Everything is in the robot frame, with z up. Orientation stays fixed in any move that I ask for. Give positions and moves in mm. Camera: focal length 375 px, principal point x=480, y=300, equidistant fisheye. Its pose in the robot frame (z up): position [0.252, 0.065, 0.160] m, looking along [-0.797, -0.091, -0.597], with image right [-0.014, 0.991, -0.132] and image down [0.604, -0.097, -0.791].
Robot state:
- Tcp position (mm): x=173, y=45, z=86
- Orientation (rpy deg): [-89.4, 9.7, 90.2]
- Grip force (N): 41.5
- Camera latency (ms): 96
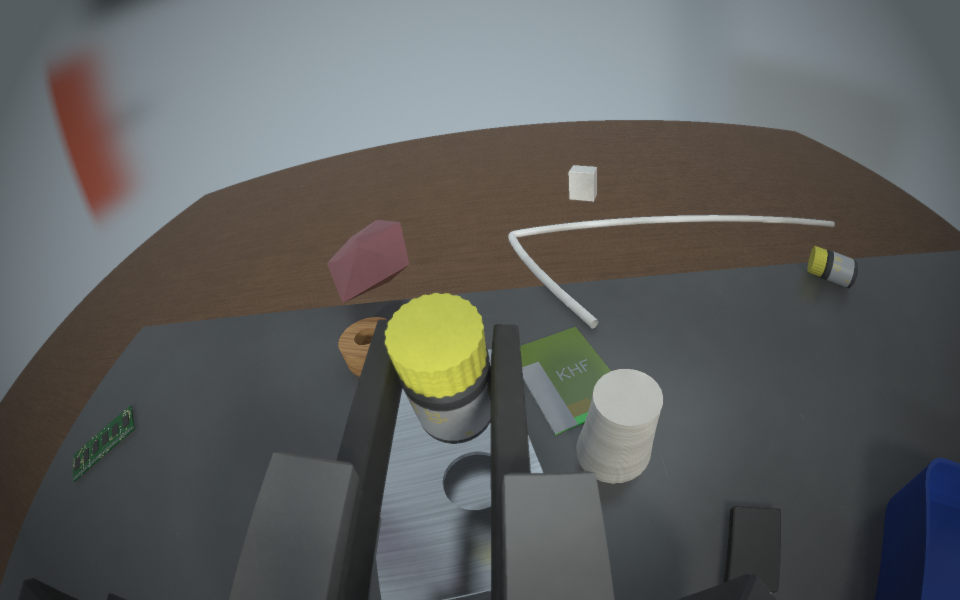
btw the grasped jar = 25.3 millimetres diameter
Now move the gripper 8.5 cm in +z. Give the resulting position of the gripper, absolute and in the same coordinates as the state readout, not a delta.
x=173, y=45, z=171
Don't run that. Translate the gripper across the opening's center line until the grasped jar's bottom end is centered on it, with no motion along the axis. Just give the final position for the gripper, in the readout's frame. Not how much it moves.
x=178, y=45, z=86
